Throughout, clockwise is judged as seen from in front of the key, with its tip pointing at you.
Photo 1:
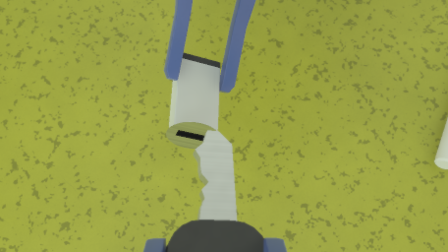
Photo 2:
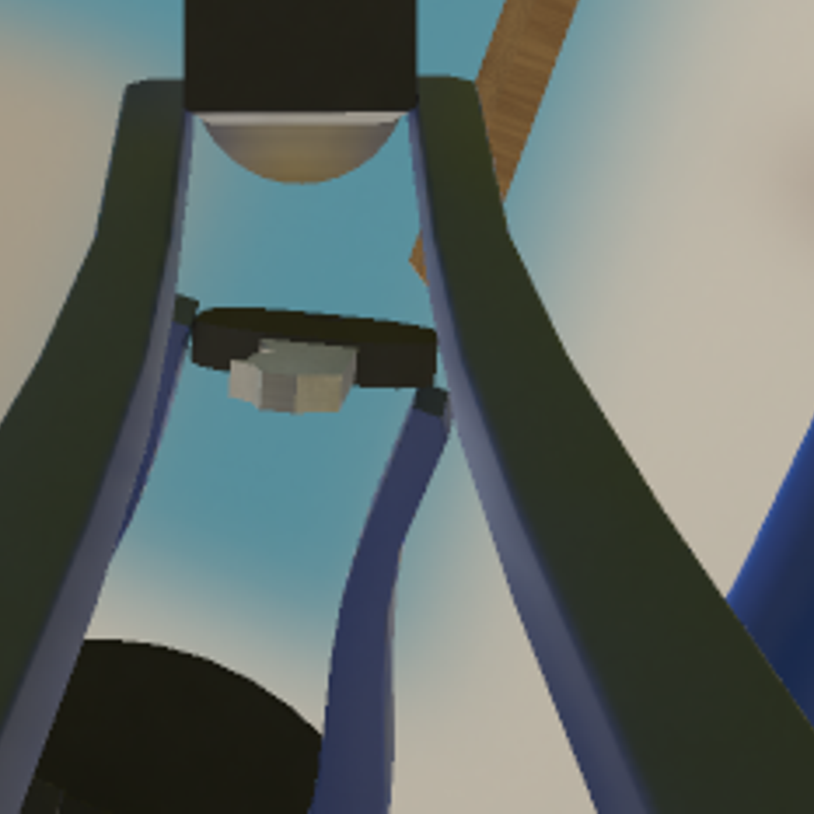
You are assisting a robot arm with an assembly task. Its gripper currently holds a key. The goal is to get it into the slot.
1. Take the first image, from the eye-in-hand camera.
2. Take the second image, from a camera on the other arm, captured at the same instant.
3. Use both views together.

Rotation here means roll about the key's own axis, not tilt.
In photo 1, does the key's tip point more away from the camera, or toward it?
away
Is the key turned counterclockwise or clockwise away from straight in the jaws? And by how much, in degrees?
counterclockwise, 14°
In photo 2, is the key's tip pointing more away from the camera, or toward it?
toward
